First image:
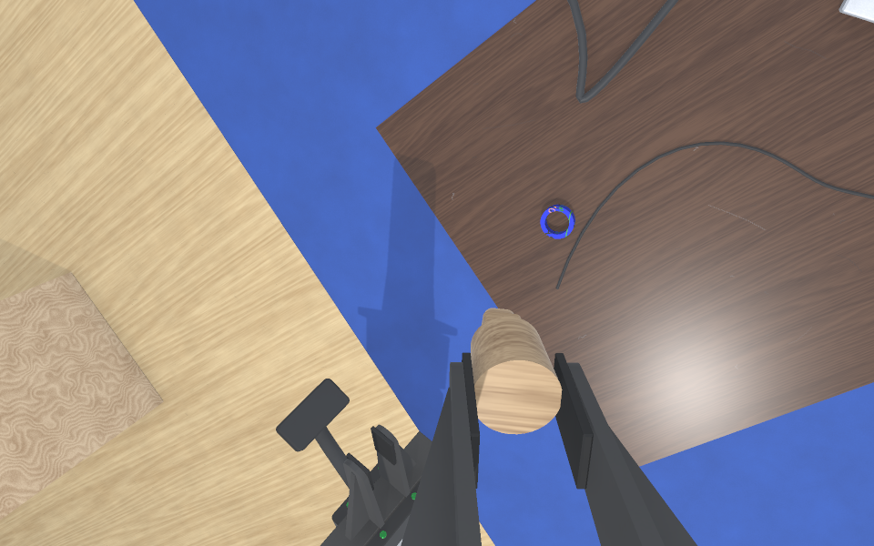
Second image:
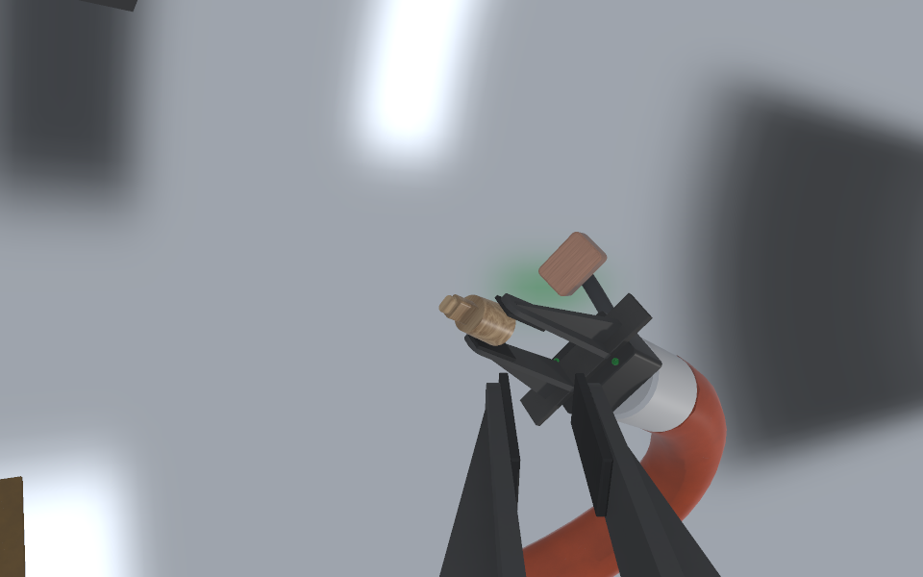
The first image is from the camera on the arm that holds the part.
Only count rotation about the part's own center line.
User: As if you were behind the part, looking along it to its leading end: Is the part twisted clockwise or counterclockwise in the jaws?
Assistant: clockwise
